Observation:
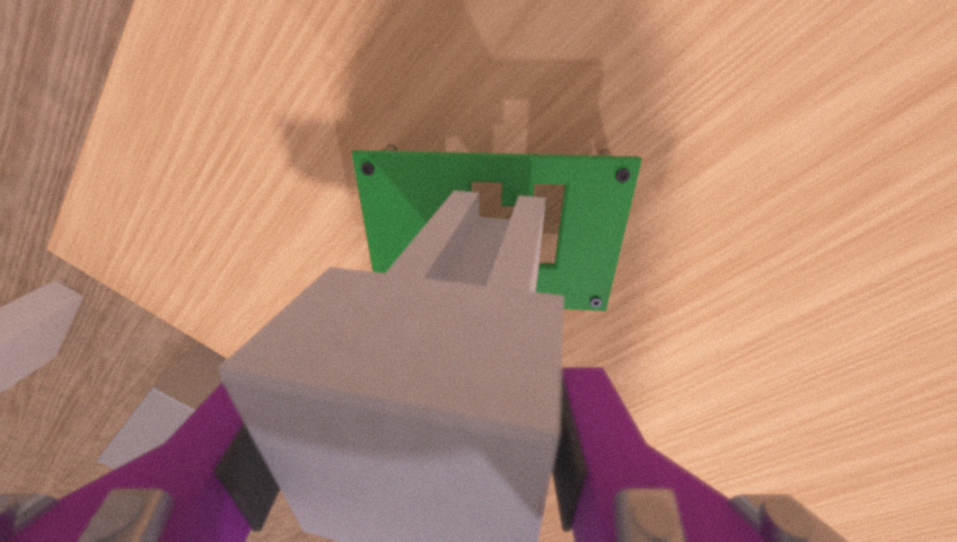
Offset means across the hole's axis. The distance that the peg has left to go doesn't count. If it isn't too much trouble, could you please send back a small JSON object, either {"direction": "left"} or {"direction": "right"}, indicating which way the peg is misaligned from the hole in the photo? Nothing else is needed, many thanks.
{"direction": "left"}

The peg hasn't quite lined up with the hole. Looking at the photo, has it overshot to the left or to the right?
It has overshot to the left.

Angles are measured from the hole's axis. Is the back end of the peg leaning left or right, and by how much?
Left, 8°

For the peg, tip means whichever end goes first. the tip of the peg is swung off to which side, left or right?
right
